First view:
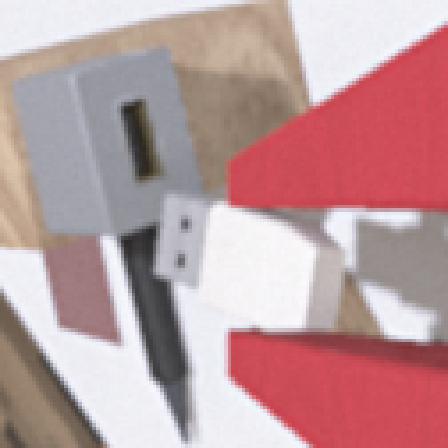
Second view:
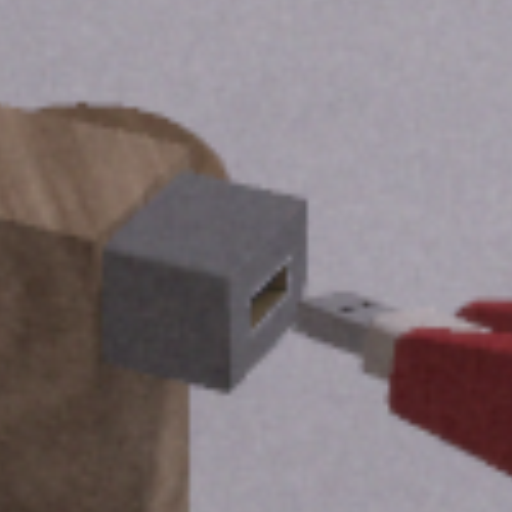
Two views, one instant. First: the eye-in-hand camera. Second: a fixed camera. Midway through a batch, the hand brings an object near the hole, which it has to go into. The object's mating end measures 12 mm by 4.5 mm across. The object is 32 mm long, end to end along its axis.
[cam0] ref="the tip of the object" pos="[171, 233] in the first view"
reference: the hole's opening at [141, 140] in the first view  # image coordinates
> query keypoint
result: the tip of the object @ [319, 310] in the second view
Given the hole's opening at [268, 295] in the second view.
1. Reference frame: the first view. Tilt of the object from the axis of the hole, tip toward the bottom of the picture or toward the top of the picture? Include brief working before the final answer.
Tip at [171, 233]
30 mm back along its center line: [315, 285]
If it were straight, that would be at [307, 239]
The difference has a component of 46.6 px toward the bottom of the picture
At about 7.86 px/mm, that's 46.6 / 7.86 = 5.9 mm
Its tail end leans asin(5.9 / 30) = 11° that way, so its tip points toward the top of the picture
=> Up

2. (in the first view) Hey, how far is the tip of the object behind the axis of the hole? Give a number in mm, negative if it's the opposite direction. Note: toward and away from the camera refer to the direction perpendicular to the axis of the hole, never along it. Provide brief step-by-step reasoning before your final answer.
The first view: tip at [171, 233], hole at [141, 140]
The second view: tip at [319, 310], hole at [268, 295]
Let g be the gap along the axis, d the offset away from the first view's camera, and s the offset downward in the first view
s ≈ 13.8 mm
In the first view it looks 3.6 mm out along the axis: 0.55 g + 0.83 d - 0.05 s = 3.6
In the second view it looks 7.1 mm out along the axis: 0.93 g + 0.09 d - 0.35 s = 7.1
Solving: g = 13.2 mm, d = -3.6 mm
=> -3.6

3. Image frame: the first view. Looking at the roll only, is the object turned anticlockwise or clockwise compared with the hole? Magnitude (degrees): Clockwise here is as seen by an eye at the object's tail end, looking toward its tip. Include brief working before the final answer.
Across its tip, its midline runs from [165, 273] to [176, 192]
Matched to the hole, that would run from [175, 271] to [166, 194]
So it's rolled about 17° clockwise
=> Clockwise, 17 deg

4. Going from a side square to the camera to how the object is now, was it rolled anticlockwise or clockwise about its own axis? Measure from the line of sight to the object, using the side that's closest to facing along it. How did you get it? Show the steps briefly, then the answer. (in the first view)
Across its tip, its midline runs from [165, 273] to [176, 192]
Square to the camera, that would run from [156, 272] to [185, 194]
So it's rolled about 16° anticlockwise
=> Anticlockwise

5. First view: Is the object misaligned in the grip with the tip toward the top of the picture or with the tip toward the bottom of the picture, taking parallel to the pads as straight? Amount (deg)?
Up, 11 deg

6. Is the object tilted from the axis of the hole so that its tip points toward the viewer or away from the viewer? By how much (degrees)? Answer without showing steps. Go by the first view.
Toward, 4 deg

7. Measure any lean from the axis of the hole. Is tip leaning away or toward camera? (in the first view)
toward
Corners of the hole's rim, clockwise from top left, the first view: [118, 104], [144, 96], [163, 175], [137, 184]
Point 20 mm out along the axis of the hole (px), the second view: [401, 327]
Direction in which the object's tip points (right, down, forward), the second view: [-0.79, -0.38, 0.48]
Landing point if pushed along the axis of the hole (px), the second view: [231, 289]
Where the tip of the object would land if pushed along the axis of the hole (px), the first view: [122, 230]
